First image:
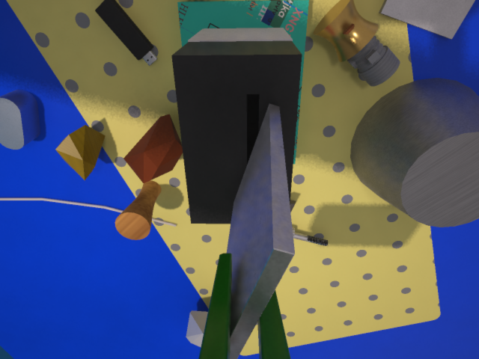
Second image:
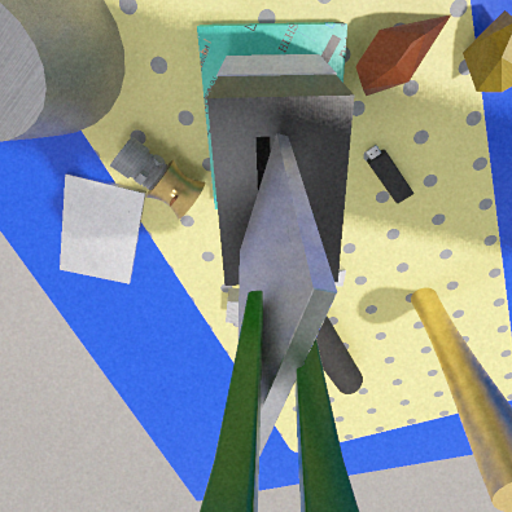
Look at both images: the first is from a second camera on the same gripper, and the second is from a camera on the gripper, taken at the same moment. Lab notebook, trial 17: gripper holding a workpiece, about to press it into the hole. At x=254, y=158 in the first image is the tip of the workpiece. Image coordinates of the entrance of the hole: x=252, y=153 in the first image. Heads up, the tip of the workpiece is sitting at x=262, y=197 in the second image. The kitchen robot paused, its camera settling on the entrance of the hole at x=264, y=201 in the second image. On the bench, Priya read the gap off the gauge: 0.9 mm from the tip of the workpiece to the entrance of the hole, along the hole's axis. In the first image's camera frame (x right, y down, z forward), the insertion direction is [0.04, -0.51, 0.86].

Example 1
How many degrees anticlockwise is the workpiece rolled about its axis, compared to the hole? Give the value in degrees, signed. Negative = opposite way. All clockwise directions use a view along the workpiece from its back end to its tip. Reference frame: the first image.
-17.5

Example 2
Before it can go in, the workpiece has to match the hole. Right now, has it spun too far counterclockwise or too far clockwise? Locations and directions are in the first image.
clockwise

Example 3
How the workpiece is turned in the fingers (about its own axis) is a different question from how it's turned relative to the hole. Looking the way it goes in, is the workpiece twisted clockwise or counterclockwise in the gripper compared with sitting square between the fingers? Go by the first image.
It's twisted clockwise in the gripper.

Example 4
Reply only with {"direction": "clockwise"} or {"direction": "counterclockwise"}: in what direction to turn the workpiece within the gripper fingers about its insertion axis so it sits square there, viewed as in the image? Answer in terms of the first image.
{"direction": "counterclockwise"}

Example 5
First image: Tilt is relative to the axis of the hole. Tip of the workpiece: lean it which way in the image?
Left

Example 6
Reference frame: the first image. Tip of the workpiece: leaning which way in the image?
Right

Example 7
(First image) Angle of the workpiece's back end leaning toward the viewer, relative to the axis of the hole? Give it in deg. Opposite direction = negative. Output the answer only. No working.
-1.0

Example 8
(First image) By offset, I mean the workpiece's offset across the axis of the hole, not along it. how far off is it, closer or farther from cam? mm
farther, 2.2 mm

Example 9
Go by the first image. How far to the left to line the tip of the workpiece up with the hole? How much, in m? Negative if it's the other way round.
+0.0008

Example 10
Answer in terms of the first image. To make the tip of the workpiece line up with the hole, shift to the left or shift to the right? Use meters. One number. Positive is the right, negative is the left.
-0.0008

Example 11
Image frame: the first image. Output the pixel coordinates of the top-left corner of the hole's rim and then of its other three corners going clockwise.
x=246, y=94, x=259, y=94, x=257, y=201, x=247, y=201

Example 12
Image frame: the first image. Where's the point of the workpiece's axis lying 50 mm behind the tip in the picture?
x=249, y=235

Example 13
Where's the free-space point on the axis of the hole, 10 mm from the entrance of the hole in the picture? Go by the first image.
x=252, y=163

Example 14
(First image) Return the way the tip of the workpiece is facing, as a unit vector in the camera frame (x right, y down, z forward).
[0.07, -0.52, 0.85]

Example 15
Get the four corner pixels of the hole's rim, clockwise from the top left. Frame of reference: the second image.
x=255, y=136, x=270, y=136, x=272, y=256, x=260, y=256

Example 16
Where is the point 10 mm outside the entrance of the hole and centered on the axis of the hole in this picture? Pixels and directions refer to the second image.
x=264, y=215

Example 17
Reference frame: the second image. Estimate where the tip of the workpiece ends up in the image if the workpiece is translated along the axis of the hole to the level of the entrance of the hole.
x=262, y=196

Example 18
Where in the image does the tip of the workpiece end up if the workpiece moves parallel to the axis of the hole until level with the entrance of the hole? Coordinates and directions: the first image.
x=254, y=157
